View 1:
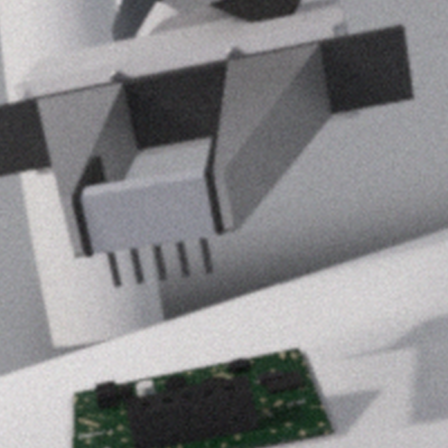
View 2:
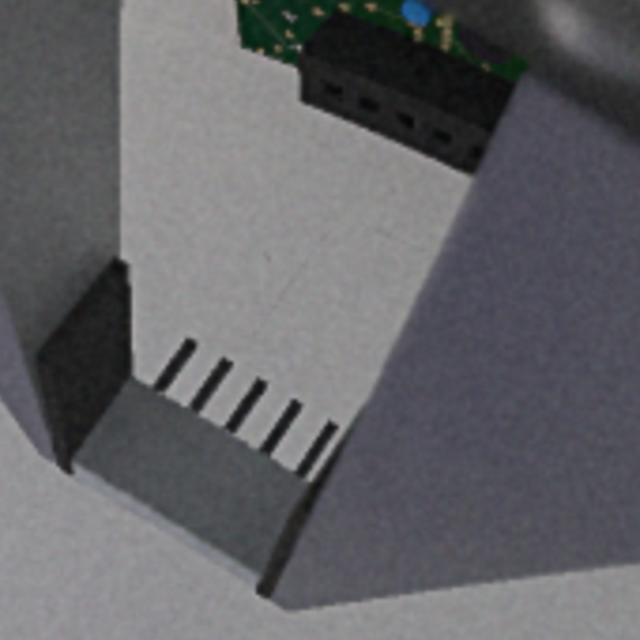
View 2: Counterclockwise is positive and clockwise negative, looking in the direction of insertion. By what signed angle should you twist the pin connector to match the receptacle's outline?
+9°

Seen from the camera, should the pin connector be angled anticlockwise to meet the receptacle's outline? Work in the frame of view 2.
Yes

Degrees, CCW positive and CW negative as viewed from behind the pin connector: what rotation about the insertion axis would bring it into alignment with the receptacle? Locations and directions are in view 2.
9°

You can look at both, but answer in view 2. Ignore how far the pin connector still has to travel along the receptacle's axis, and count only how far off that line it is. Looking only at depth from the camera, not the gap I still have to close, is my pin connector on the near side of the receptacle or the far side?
It's on the far side.

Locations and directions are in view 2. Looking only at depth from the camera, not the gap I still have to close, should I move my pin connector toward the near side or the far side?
Toward the near side.

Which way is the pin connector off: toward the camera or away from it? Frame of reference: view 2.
Away from the camera, 13.8 mm.
